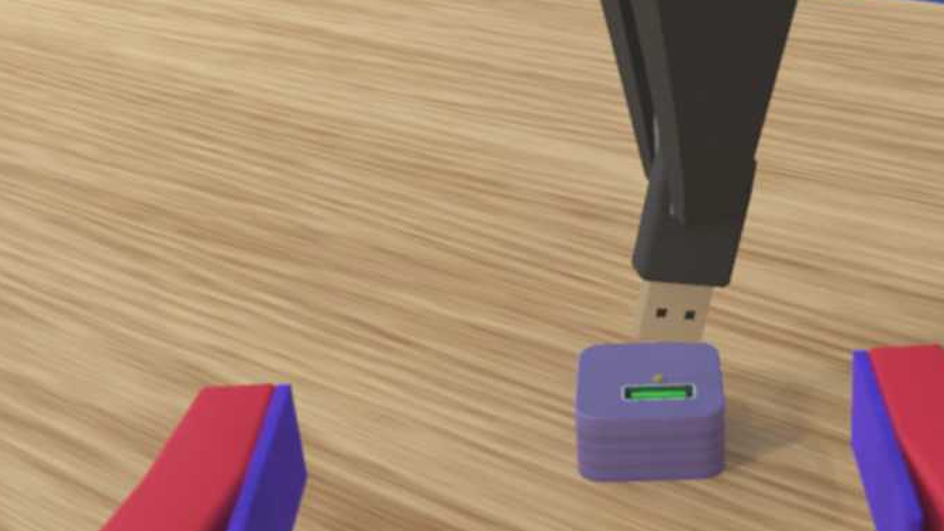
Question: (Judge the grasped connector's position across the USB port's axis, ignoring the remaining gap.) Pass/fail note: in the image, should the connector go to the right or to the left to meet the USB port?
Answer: To the left
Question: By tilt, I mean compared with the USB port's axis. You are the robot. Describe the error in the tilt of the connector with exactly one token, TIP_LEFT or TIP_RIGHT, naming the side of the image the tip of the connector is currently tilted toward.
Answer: TIP_LEFT
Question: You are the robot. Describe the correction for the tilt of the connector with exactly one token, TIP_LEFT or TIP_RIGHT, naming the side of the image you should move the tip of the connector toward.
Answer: TIP_RIGHT
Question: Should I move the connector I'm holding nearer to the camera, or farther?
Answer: I should move it nearer.
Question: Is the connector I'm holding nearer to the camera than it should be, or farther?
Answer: It's farther than it should be.
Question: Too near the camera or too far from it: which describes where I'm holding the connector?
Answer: Too far from it.
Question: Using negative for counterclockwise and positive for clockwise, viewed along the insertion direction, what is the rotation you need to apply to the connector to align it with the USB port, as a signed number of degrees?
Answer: +14°
